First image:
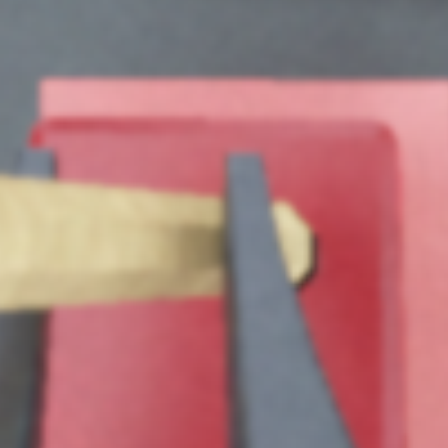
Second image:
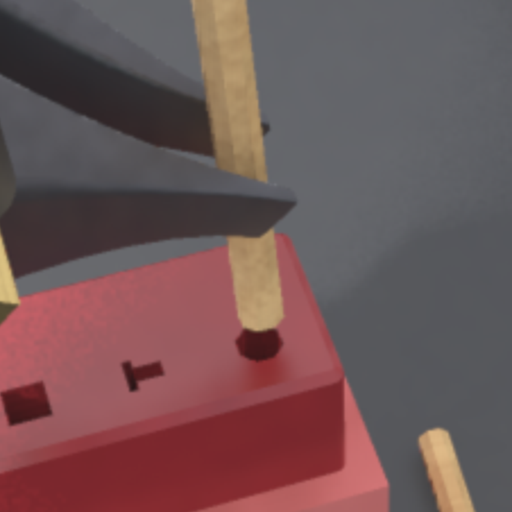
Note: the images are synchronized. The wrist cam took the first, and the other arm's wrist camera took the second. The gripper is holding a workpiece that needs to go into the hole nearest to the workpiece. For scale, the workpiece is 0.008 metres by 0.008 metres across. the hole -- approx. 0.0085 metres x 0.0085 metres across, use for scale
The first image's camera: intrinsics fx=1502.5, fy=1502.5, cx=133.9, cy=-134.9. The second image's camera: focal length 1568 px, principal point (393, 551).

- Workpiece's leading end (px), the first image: (269, 246)
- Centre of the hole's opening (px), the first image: (276, 254)
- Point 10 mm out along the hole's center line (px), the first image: (267, 256)
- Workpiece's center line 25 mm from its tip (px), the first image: (174, 245)
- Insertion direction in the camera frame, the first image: [0.18, 0.23, 0.96]
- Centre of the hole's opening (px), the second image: (259, 342)
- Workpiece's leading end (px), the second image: (261, 316)
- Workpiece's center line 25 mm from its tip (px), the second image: (246, 205)
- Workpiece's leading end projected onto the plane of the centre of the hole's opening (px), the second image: (263, 341)
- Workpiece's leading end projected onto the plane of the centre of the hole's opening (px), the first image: (277, 245)

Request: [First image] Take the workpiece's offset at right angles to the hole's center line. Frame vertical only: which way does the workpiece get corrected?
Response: Toward the bottom

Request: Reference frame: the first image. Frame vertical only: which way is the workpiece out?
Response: Toward the top

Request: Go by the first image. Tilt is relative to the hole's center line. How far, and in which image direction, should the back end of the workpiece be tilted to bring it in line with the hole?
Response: 13° to the right
